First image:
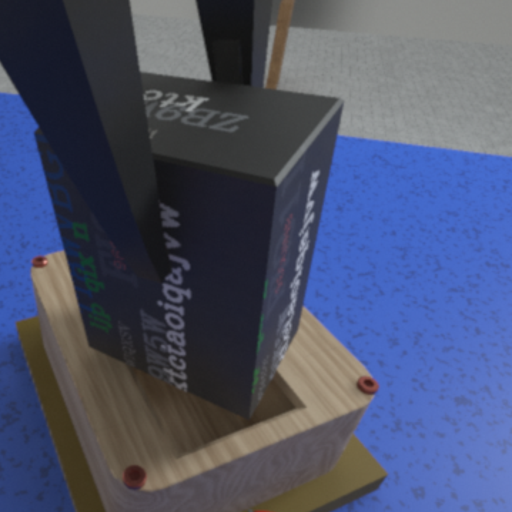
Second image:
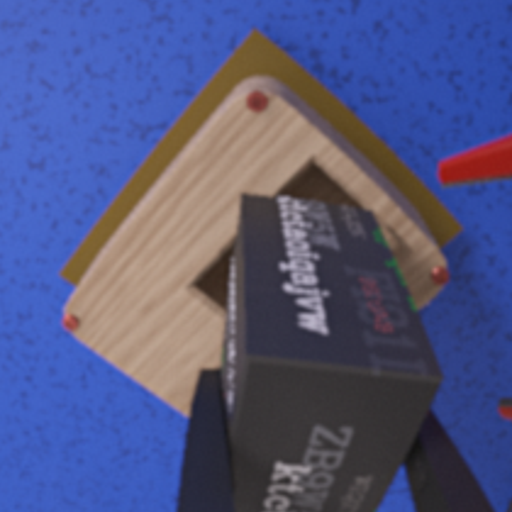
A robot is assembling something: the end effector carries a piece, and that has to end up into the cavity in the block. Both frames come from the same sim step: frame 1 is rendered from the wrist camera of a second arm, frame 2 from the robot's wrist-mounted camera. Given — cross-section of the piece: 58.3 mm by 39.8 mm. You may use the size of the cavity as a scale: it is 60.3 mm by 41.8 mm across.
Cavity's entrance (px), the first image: x=194, y=357
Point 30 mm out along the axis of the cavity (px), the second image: x=299, y=314
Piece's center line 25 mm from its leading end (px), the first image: x=191, y=285
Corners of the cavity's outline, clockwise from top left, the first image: x=107, y=317, x=205, y=289, x=298, y=404, x=178, y=451
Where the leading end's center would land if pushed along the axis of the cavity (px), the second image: x=291, y=273

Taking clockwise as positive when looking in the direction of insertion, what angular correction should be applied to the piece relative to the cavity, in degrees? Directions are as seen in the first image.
34°

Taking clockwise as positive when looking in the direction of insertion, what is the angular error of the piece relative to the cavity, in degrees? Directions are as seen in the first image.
-34°
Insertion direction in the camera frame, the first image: [-0.01, 0.74, 0.68]
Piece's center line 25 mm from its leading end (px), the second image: x=298, y=327
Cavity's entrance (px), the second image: x=297, y=268

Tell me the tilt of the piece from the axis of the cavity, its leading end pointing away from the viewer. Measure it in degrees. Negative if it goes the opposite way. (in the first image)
+3
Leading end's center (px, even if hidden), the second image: x=291, y=281
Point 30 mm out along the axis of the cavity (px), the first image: x=202, y=291
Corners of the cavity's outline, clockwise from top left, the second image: x=314, y=162, x=405, y=250, x=280, y=358, x=191, y=288
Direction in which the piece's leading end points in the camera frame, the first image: [0.09, 0.71, 0.70]
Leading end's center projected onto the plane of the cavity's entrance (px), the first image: x=191, y=352

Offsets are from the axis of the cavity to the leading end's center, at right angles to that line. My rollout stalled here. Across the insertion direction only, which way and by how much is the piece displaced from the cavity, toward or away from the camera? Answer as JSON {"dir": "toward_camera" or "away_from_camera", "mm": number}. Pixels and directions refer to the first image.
{"dir": "away_from_camera", "mm": 2.2}

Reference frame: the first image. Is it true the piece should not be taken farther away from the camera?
Yes

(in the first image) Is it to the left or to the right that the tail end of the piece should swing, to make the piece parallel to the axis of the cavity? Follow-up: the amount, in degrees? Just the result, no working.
5° right

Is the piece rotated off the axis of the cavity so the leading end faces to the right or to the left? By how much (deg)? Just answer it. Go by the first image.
5° right
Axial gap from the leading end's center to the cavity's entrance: 6.0 mm
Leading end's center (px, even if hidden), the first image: x=192, y=340

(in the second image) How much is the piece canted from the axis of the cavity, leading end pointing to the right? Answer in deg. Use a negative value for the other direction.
-4

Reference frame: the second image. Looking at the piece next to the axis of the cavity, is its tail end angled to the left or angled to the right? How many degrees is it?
4° right
